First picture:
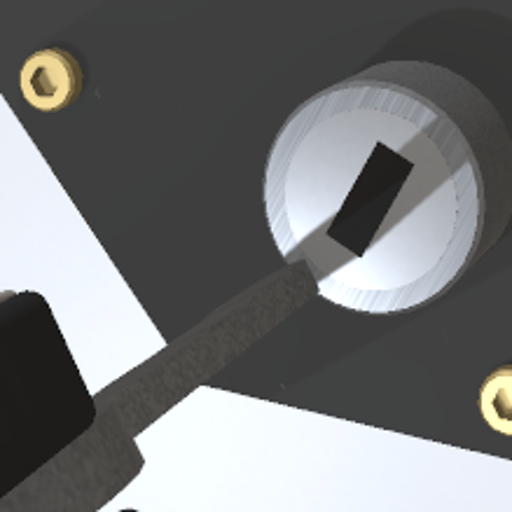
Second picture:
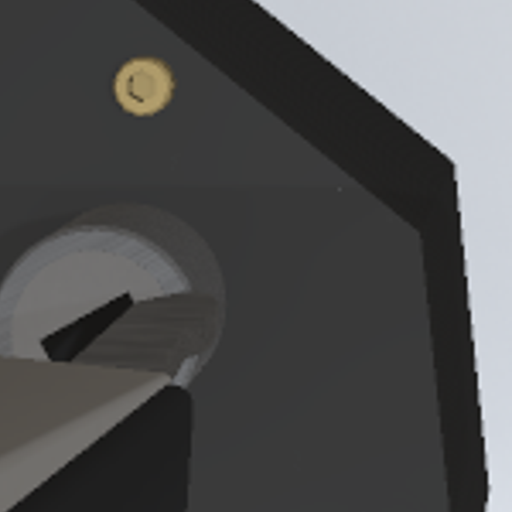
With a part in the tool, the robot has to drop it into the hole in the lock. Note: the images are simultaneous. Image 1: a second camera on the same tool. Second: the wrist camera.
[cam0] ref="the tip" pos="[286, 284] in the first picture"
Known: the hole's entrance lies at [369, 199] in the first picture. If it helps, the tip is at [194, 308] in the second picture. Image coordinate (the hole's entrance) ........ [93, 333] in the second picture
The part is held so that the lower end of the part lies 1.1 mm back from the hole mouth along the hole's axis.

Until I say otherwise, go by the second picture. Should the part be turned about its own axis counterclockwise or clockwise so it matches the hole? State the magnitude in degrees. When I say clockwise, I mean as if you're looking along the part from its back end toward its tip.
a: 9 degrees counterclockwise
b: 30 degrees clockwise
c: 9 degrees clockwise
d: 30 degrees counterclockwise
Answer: d
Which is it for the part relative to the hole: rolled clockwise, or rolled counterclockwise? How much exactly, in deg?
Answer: 30 degrees clockwise
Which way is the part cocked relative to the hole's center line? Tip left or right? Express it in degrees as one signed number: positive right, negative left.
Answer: 0
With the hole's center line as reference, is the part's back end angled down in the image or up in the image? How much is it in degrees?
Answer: 0 degrees
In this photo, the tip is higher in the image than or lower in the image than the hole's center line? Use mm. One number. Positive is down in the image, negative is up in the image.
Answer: -2
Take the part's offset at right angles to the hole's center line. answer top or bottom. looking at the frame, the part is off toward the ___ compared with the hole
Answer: top
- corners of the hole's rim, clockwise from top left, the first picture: [378, 140], [415, 164], [361, 258], [325, 233]
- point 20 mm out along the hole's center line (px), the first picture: [255, 279]
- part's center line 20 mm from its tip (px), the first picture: [157, 381]
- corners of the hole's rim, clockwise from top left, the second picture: [39, 340], [128, 291], [147, 326], [57, 375]
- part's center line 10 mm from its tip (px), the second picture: [159, 344]
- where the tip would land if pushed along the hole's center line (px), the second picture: [197, 304]
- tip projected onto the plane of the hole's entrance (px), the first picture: [292, 280]
